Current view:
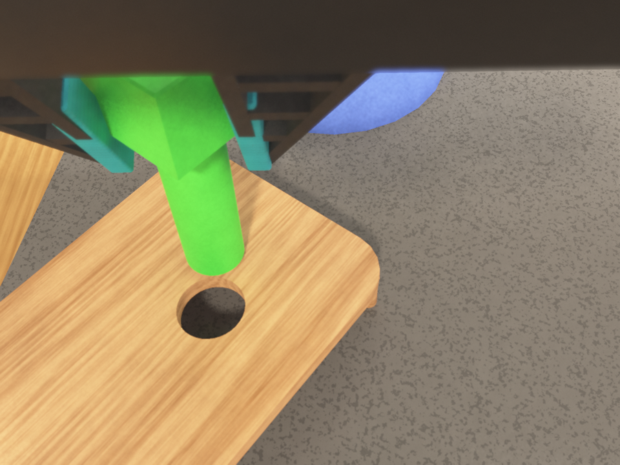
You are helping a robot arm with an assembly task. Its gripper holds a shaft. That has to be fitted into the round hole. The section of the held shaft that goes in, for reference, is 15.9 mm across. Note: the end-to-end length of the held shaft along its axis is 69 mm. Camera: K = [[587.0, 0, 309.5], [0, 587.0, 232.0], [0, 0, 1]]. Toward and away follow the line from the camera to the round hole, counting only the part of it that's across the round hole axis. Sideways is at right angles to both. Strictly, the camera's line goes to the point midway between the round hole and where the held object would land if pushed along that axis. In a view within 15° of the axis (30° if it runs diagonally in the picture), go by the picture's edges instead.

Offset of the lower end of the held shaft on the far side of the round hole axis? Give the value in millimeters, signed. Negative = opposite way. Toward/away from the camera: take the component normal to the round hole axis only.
15

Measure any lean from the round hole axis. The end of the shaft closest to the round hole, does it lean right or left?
It leans left.

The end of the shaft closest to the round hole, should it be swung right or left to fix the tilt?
It should be swung right.

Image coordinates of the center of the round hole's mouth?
(210, 307)

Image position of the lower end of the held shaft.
(215, 251)

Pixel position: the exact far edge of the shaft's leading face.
(206, 229)

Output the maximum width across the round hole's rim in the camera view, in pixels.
71 px

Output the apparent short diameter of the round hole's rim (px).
59 px

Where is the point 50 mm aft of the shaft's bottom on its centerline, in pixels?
(180, 109)

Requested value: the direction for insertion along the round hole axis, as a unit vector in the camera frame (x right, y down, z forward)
[0.06, 0.58, 0.81]

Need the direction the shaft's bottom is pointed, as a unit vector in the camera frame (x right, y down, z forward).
[0.01, 0.60, 0.80]

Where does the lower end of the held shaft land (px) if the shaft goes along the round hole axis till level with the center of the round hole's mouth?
(216, 255)

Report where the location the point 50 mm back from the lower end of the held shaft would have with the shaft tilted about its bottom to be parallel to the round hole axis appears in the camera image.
(167, 113)
